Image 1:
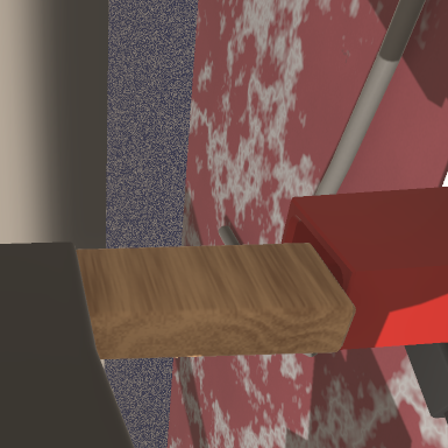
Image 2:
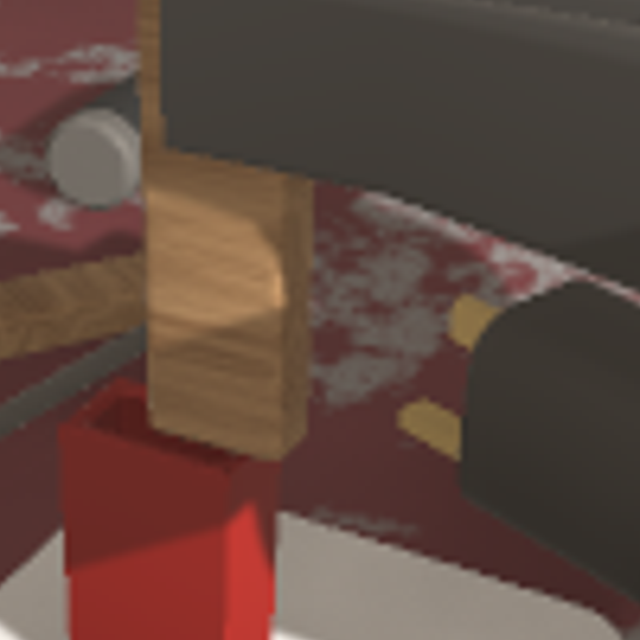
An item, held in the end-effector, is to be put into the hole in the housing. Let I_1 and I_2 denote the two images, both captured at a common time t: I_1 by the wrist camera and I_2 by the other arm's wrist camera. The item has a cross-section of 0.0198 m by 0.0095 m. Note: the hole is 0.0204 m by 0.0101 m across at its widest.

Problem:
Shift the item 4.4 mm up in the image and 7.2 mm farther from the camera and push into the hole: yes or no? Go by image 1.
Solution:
No. Swing the item's back end 2° down in the image, pivoting on its leading end. Then make that move, and slide it straight in.
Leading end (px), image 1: [326, 295]
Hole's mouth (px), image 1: [308, 270]
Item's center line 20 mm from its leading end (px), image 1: [205, 299]
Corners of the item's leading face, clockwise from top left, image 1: [313, 246], [356, 308], [341, 348], [301, 284]
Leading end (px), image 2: [228, 433]
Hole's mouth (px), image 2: [170, 422]
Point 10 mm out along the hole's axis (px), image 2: [170, 356]
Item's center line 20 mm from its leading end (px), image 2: [227, 294]
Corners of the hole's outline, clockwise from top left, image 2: [85, 420], [123, 387], [255, 424], [220, 460]
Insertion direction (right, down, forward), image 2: [0.02, 0.78, 0.63]
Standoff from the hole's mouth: 0.5 mm
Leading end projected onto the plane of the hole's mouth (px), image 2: [228, 437]
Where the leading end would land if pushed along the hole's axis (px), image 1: [329, 295]

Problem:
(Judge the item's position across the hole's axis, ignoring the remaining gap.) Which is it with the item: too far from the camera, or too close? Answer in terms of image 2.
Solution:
Too close to the camera, 3.6 mm.

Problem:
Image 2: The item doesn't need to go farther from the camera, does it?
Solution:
Yes, it does.
